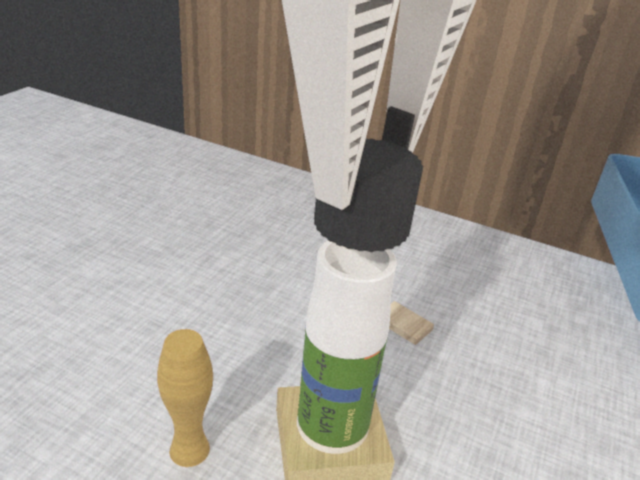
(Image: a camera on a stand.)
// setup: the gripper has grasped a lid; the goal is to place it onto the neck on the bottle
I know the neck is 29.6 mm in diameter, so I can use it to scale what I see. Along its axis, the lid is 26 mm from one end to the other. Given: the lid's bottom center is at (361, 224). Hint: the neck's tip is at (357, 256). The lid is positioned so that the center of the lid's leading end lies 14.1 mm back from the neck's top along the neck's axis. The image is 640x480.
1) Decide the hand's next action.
It's lined up and straight, so push it straight on.

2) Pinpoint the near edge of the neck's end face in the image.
(353, 279)

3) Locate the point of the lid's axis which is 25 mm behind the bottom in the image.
(371, 161)

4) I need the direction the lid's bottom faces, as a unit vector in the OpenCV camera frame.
[-0.09, 0.83, 0.56]

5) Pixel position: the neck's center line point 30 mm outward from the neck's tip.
(367, 185)

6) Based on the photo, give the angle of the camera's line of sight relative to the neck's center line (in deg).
55.0°

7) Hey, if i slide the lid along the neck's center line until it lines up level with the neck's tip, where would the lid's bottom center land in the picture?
(357, 256)

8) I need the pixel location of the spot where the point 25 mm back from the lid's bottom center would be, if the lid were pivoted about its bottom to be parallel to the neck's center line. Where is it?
(371, 161)

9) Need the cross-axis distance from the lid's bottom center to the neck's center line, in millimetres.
0.2 mm
